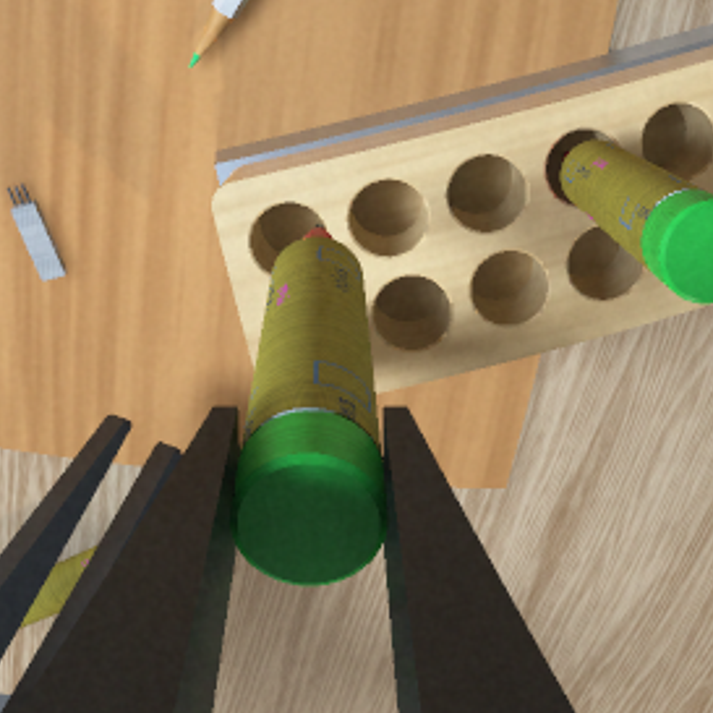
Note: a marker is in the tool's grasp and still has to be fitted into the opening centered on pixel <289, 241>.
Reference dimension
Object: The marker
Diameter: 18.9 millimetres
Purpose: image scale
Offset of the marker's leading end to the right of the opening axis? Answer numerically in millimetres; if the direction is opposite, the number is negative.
9.4
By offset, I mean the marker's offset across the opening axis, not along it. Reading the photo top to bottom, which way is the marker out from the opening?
Toward the top
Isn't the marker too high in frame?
Yes
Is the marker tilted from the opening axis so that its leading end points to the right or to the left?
Left
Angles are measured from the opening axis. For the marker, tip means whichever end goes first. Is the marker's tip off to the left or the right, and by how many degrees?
The left, 2°
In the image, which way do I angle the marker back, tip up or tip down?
Tip down
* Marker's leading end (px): [319, 227]
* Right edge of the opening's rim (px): [329, 242]
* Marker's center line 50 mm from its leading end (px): [316, 288]
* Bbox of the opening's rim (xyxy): [250, 203, 329, 279]
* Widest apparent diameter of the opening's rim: 79 px
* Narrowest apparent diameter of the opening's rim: 76 px
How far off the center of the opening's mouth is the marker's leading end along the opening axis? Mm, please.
Can't tell exactly from nearly end-on: roughly 26 to 59 mm. A side view would settle it.
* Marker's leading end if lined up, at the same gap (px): [280, 270]
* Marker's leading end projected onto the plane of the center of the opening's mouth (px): [324, 203]
